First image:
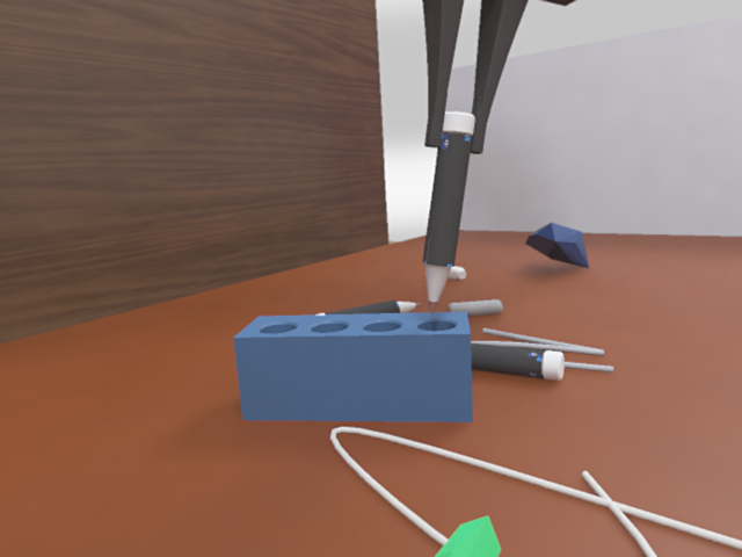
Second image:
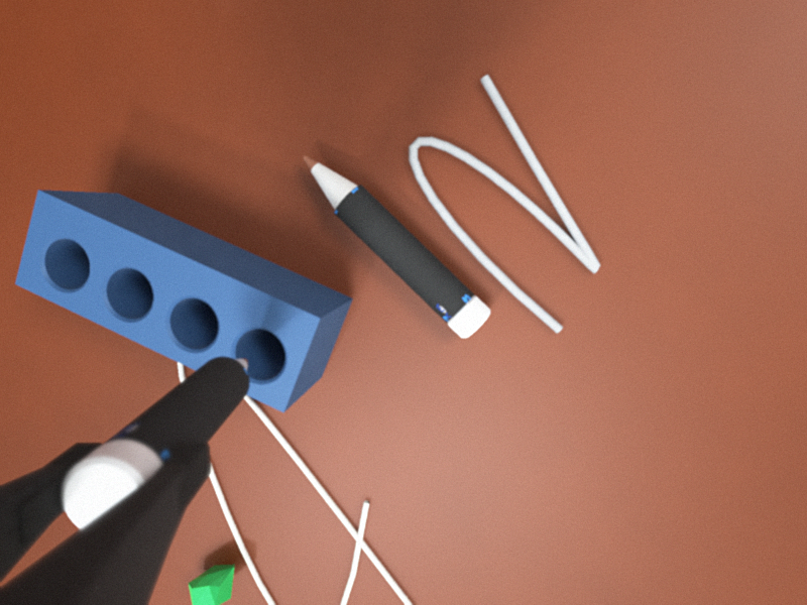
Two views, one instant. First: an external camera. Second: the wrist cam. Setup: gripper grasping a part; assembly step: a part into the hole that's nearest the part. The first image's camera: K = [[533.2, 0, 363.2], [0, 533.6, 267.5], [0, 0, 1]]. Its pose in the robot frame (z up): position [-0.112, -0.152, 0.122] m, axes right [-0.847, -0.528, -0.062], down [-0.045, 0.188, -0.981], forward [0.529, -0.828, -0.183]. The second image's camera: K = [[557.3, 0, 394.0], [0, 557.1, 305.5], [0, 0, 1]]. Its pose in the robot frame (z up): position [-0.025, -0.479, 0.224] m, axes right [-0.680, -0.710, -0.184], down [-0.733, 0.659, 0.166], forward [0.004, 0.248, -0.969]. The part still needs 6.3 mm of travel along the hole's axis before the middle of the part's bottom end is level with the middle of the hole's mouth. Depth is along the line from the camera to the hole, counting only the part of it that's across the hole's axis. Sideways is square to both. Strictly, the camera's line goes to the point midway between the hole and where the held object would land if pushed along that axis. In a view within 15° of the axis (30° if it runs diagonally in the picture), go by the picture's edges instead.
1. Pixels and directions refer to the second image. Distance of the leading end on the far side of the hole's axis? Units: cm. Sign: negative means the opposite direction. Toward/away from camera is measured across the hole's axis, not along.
0.20
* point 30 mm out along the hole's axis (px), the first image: [433, 264]
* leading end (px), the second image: [245, 360]
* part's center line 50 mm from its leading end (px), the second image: [193, 411]
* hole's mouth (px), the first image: [436, 324]
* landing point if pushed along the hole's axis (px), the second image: [253, 356]
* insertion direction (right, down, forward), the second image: [0.18, -0.17, 0.97]
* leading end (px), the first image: [431, 312]
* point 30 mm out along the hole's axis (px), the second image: [217, 380]
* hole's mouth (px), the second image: [258, 355]
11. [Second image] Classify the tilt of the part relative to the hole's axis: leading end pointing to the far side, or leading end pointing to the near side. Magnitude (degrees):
far side, 9.3°
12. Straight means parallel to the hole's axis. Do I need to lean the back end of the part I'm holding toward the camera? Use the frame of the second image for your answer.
No.
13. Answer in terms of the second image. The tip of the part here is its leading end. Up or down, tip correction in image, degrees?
Down 5.2°
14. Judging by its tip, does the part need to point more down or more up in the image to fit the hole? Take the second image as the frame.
down
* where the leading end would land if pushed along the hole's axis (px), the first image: [432, 325]
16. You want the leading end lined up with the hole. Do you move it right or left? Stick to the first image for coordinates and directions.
right
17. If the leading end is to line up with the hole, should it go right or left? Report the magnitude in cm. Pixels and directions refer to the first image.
right, 0.20 cm
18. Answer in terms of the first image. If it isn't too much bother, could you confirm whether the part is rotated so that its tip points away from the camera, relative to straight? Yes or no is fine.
No
